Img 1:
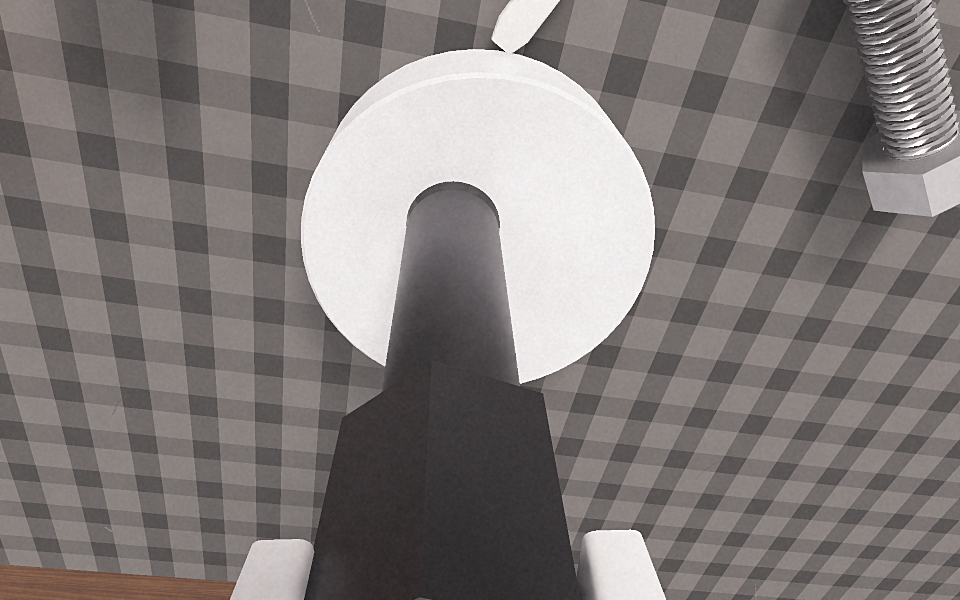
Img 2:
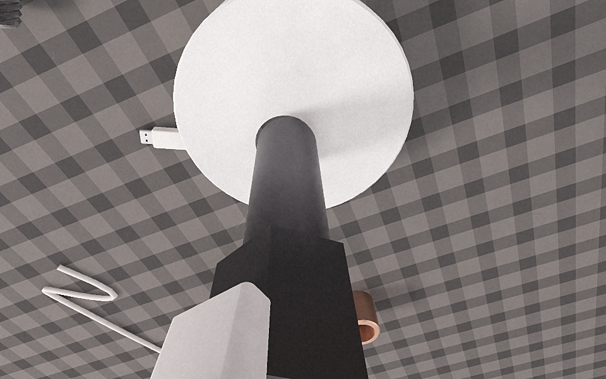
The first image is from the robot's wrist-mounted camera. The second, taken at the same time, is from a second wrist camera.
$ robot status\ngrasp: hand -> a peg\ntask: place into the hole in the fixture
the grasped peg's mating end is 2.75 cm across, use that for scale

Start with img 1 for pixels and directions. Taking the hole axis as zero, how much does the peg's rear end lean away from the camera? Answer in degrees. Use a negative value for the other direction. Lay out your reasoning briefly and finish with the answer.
If it were straight, the peg would be seen about 26° from end-on
It's seen about 26° from end-on
Its rear end leans 26 - 26 = 0°
So: 0
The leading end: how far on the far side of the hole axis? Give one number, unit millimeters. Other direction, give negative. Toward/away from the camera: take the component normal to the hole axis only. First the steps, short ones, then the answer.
Img 1: leading end at (452, 230), hole at (453, 225)
Img 2: leading end at (287, 143), hole at (285, 143)
Let g be the gap along the axis, d the offset away from img 1's camera, and s the offset to the right in img 1
s ≈ -0.1 mm
In img 1 it looks 1.4 mm out along the axis: 0.43 g + 0.9 d = 1.4
In img 2 it looks 0.0 mm out along the axis: 0.44 g - 0.49 d - 0.75 s = 0.0
Solving: g = 1.0 mm, d = 1.1 mm
So: 1.1
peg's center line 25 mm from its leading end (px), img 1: (452, 272)
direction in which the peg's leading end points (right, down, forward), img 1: [-0.04, -0.55, 0.83]
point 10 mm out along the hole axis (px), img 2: (284, 153)
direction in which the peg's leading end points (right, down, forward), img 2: [-0.04, -0.55, 0.83]
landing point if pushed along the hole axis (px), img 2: (287, 142)
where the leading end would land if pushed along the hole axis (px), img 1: (452, 229)
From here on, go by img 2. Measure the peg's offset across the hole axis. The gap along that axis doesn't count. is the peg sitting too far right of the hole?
yes
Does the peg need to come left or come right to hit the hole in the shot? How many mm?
Left, 1.0 mm
